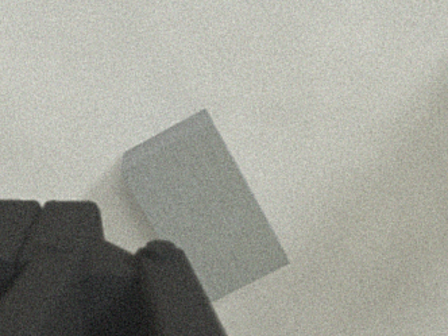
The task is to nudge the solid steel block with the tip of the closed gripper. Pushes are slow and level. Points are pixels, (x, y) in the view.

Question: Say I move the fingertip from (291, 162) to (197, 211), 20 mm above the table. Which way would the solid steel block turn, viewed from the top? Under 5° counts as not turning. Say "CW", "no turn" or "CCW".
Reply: no turn
